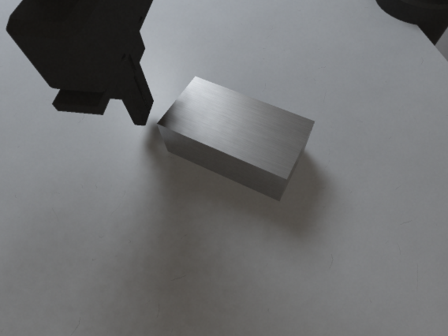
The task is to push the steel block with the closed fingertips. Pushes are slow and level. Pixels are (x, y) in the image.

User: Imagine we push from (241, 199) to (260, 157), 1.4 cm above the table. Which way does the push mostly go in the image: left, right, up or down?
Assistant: up

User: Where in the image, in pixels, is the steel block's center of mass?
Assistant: (236, 137)

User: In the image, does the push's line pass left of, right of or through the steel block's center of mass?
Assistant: Right of it

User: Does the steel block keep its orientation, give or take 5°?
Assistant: No
